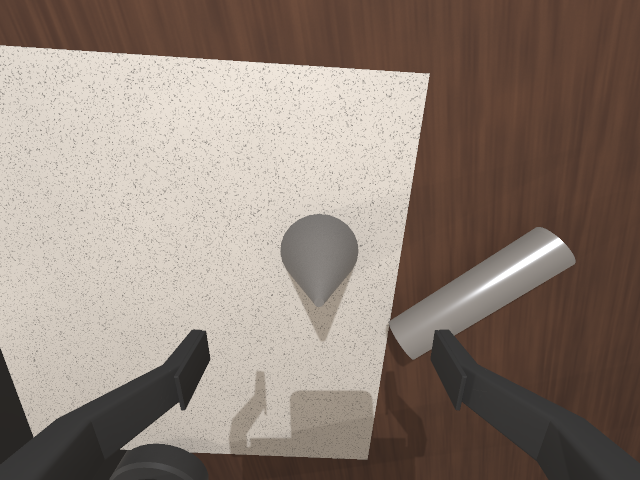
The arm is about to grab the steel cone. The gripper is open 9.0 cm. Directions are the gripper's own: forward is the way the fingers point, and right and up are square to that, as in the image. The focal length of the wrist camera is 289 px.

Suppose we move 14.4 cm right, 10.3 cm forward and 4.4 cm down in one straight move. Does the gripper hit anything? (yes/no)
yes

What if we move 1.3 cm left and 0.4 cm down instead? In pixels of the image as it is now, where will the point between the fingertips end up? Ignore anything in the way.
[288, 353]

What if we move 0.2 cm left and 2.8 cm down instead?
[315, 397]

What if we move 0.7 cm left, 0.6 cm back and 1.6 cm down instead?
[303, 388]

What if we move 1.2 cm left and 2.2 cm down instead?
[293, 386]

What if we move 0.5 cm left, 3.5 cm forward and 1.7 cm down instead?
[310, 327]

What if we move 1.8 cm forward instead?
[320, 319]

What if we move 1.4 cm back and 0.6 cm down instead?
[319, 384]

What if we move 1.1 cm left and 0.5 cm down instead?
[294, 355]
